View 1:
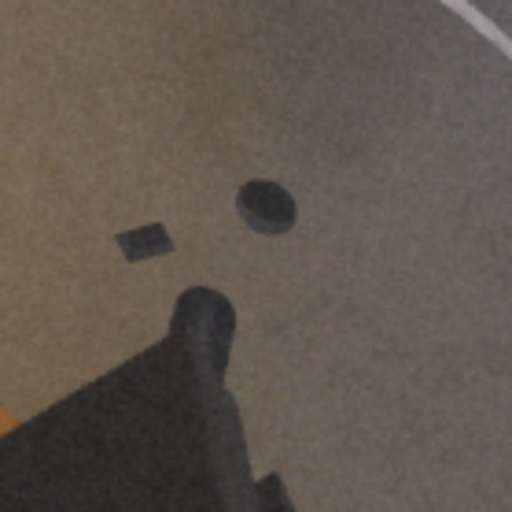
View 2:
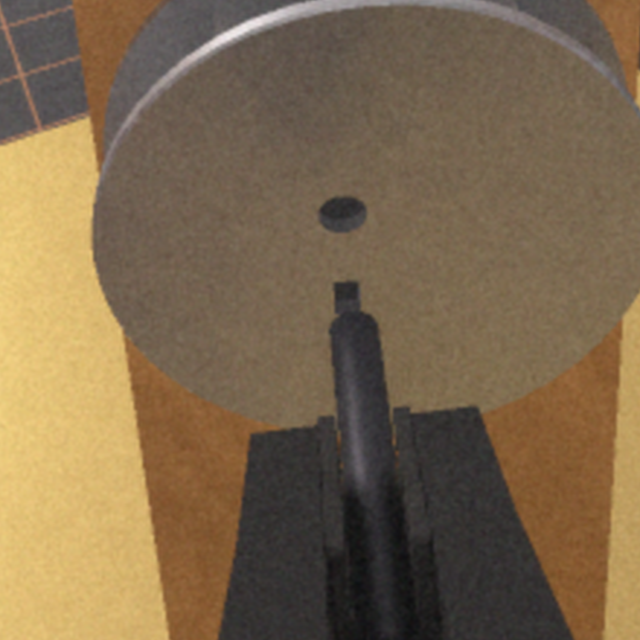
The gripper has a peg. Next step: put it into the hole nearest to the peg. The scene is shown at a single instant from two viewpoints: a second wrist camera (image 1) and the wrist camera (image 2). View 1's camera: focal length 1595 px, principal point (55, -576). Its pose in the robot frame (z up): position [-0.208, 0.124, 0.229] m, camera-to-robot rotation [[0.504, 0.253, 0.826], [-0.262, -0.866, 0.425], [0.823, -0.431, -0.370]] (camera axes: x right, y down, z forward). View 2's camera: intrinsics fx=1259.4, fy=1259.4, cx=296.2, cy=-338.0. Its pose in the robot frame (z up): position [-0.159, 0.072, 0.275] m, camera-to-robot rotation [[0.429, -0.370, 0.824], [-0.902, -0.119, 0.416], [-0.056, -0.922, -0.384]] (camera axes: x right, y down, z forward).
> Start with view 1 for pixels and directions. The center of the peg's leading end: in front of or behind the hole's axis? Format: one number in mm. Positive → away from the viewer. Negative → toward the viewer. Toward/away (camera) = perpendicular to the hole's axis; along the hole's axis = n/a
2.1
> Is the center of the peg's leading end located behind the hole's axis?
Yes
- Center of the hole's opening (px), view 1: (266, 207)
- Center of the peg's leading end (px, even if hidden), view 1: (206, 311)
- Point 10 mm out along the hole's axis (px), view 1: (242, 284)
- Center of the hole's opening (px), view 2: (342, 214)
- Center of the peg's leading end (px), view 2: (353, 327)
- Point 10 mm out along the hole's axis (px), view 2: (350, 288)
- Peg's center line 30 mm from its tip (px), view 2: (387, 621)
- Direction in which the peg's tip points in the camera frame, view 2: [-0.05, -0.32, 0.95]
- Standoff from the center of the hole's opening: 12.3 mm
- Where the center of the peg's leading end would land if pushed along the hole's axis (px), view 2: (344, 234)
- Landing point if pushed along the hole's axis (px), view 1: (237, 216)
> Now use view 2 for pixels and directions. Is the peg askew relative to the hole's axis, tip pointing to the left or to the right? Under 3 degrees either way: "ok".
ok
